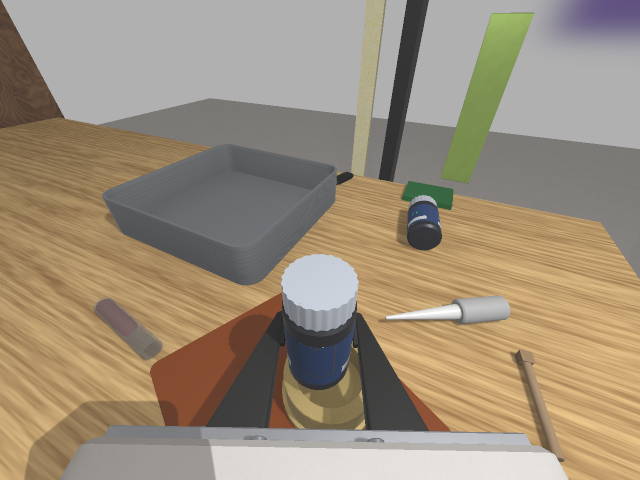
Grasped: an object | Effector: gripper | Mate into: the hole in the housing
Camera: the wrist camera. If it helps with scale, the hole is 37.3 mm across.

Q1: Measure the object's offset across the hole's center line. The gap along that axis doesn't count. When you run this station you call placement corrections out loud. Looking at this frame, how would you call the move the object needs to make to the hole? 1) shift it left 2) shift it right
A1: 2
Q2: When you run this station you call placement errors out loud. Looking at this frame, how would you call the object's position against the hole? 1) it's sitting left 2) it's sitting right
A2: 1
